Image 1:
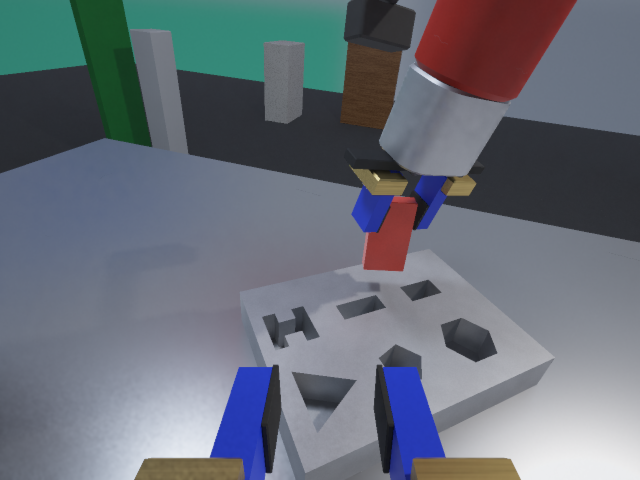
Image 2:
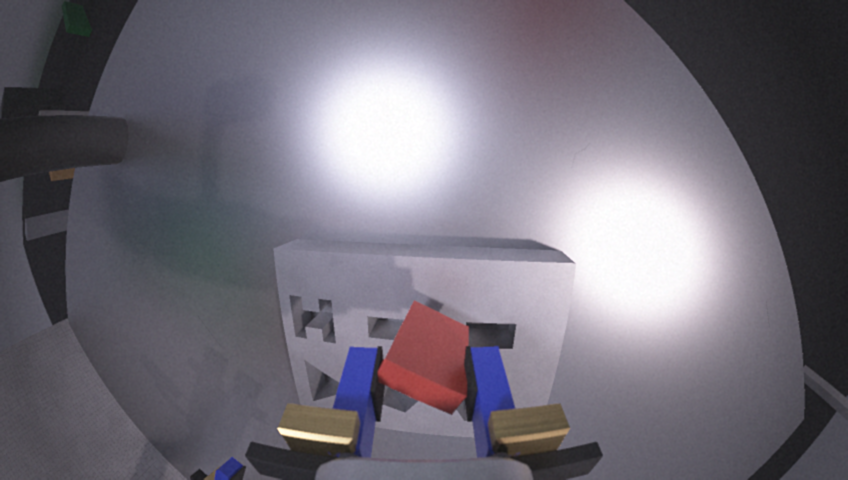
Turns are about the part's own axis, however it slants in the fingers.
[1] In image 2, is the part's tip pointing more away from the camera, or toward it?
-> away
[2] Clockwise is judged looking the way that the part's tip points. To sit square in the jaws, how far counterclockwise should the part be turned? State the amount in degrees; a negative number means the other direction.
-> +26
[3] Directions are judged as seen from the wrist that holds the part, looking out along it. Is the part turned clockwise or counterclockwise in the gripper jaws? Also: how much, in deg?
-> 26° clockwise
